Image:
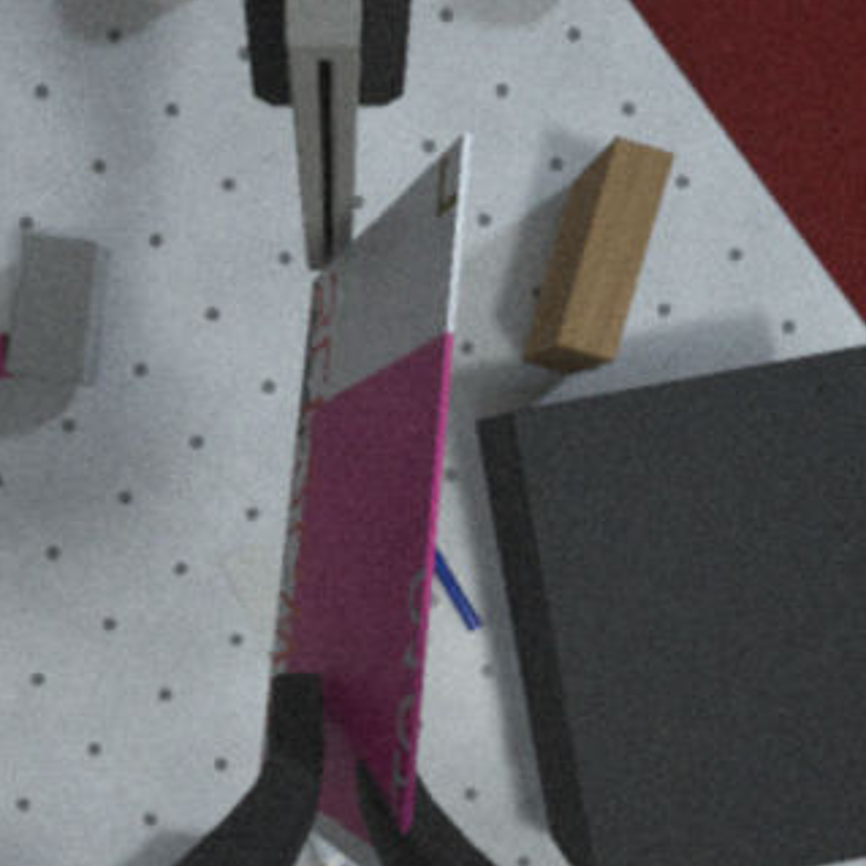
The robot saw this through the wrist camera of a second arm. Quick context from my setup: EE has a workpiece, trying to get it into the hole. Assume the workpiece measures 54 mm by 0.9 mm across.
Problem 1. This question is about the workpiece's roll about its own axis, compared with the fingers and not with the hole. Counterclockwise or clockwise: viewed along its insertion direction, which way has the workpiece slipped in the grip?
It has slipped clockwise in the grip.
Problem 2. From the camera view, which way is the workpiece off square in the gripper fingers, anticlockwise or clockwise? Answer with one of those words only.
clockwise
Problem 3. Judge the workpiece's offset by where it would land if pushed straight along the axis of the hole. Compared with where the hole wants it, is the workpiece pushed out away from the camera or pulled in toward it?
Pushed out
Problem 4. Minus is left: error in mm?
7.1 mm
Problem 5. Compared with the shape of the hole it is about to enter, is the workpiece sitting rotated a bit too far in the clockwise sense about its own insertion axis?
Yes
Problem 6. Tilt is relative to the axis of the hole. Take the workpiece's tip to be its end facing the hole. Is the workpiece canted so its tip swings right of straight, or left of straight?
Right
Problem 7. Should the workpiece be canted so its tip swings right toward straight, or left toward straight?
Left
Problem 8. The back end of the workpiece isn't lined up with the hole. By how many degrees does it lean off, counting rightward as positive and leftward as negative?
-5°
